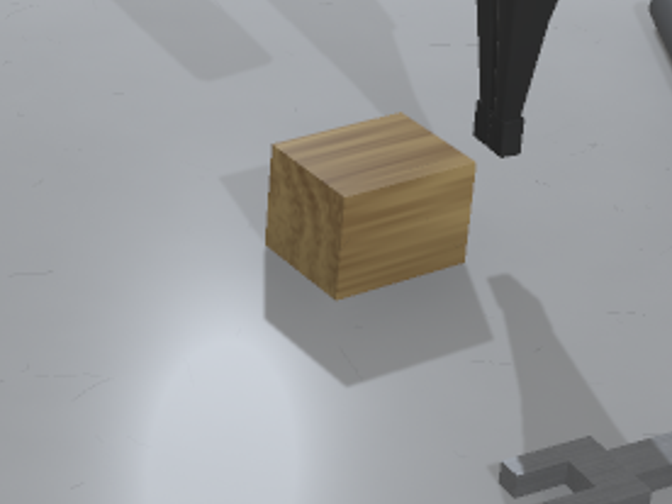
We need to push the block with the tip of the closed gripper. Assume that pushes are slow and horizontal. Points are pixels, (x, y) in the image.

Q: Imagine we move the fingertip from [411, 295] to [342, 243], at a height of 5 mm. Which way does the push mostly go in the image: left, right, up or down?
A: left

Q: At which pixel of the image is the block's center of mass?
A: [369, 204]

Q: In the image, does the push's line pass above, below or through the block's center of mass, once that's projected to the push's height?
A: Below it

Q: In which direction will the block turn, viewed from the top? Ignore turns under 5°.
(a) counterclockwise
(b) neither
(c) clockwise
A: c
